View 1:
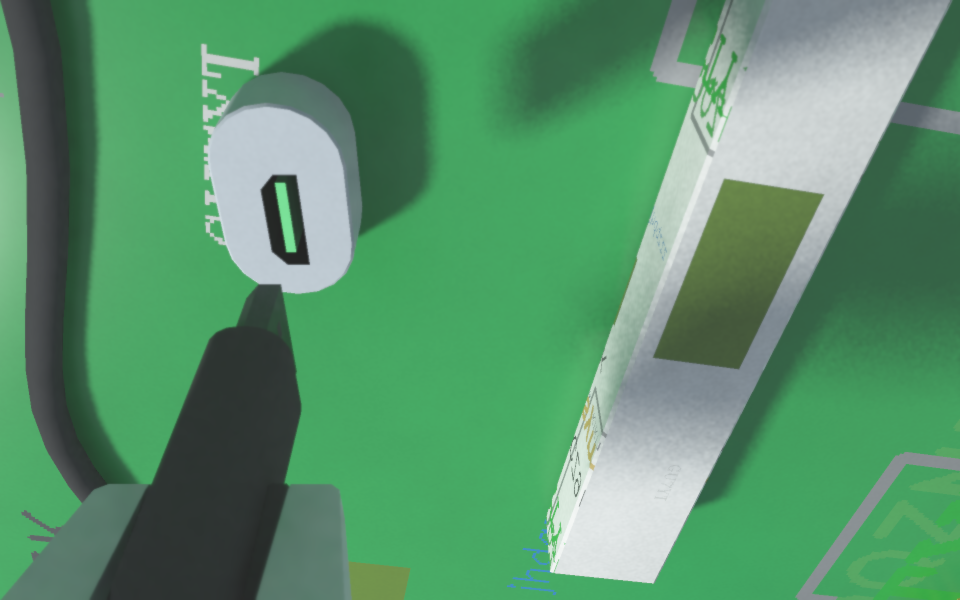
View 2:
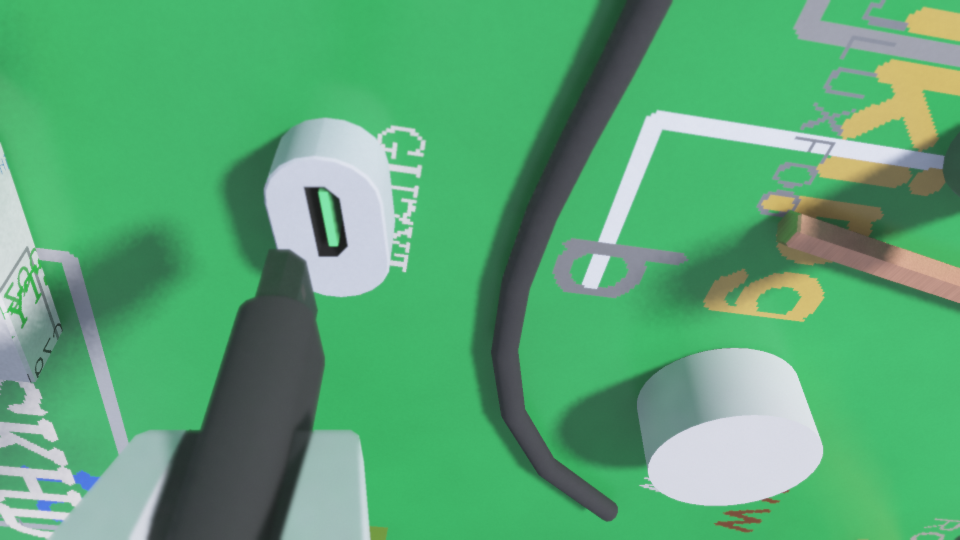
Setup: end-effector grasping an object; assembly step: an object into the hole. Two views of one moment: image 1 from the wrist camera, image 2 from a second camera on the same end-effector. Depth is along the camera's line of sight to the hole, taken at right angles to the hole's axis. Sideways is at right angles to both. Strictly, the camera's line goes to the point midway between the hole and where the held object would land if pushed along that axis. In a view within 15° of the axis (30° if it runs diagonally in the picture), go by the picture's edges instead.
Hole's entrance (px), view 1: (284, 221)
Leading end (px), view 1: (271, 328)
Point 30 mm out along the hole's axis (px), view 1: (234, 368)
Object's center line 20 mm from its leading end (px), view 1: (234, 448)
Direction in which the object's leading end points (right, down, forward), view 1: [0.00, -0.61, 0.79]
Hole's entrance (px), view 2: (327, 223)
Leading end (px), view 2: (296, 285)
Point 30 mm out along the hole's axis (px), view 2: (293, 377)
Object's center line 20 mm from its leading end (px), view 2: (265, 407)
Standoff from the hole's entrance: 18 mm
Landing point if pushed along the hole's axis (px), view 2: (316, 201)
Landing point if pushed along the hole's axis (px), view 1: (296, 248)
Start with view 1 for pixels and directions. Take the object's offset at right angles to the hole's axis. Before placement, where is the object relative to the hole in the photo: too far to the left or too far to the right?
It's too far to the right.
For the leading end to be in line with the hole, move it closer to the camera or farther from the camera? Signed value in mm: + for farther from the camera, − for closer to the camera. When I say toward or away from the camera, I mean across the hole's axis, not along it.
-4
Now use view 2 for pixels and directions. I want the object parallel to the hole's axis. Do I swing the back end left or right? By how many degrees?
0.0 deg
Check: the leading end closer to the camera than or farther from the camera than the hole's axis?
Closer
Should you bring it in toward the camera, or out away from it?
Out away from it
